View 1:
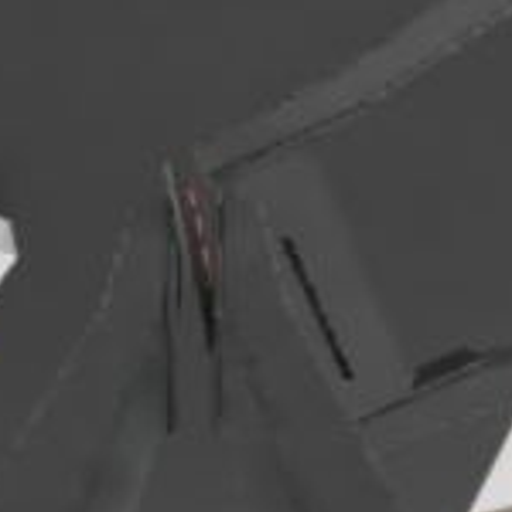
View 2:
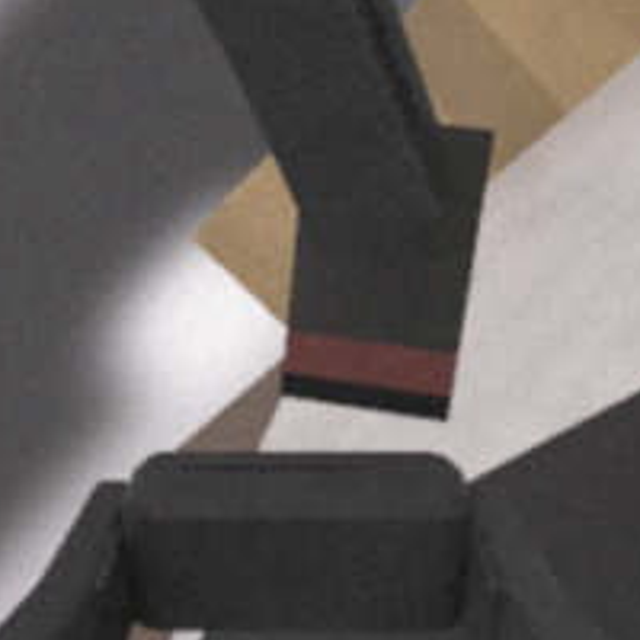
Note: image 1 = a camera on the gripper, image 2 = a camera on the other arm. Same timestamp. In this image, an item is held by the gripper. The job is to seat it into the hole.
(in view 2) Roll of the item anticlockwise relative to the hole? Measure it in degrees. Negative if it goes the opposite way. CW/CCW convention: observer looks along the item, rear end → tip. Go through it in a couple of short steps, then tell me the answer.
Across its tip, its midline runs from (280, 395) to (448, 421)
Matched to the hole, that would run from (279, 401) to (447, 416)
So it's rolled about 11° clockwise
Final answer: -11
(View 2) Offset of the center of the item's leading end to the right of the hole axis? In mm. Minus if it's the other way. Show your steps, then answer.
Tip at (363, 408), hole at (272, 466)
Gap along the axis ≈ 2.7 mm
Pushed straight in, it lands at (362, 425)
Its miss has a component of 89.8 px to the right
Scale that way ≈ 7.13 px/mm
Offset = 89.8 / 7.13 = 12.6 mm
Final answer: 12.6
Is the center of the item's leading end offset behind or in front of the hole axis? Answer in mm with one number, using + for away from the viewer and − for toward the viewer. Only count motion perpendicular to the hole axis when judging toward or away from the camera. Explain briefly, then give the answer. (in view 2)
Tip at (363, 408), hole at (272, 466)
Gap along the axis ≈ 2.7 mm
Pushed straight in, it lands at (362, 425)
Its miss has a component of 41.9 px away from the viewer
Scale that way ≈ 3.06 px/mm
Offset = 41.9 / 3.06 = 13.7 mm
Final answer: 13.7
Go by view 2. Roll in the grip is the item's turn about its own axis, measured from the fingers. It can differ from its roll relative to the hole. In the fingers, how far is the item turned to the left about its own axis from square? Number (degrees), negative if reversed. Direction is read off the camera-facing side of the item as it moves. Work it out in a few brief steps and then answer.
Across its tip, its midline runs from (280, 395) to (448, 421)
Square in the fingers, that would run from (287, 389) to (444, 428)
So it's rolled about 14° to the right
Final answer: -14
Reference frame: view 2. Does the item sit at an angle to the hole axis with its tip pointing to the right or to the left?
Left
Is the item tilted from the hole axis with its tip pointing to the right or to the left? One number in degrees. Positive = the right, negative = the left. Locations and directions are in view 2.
-5
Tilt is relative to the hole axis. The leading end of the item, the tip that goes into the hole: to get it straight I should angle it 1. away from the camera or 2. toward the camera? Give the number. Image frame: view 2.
1
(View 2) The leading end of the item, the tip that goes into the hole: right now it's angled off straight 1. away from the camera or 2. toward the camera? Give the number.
2
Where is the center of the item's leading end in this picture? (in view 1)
(208, 269)
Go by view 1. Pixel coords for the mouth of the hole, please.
(316, 308)
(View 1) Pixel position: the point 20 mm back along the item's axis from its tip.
(199, 264)
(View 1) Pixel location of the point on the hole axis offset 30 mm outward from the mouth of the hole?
(340, 321)
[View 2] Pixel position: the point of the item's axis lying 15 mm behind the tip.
(376, 308)
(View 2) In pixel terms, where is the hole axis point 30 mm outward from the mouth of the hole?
(270, 246)
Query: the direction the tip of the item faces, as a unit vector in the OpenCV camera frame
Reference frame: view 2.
[-0.09, 0.92, 0.39]
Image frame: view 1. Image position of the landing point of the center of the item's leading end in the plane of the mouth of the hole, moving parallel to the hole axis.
(208, 269)
